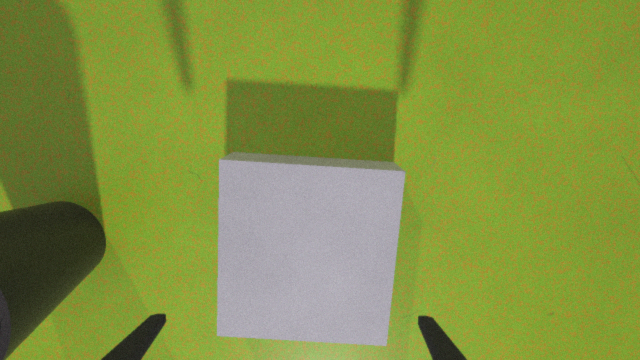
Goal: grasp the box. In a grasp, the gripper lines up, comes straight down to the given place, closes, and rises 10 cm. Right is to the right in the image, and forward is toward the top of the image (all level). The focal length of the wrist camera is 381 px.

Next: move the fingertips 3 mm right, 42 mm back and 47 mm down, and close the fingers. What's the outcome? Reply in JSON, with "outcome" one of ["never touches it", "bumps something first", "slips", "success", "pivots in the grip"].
{"outcome": "never touches it"}

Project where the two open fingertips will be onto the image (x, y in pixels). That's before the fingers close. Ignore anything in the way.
[215, 341] and [397, 342]
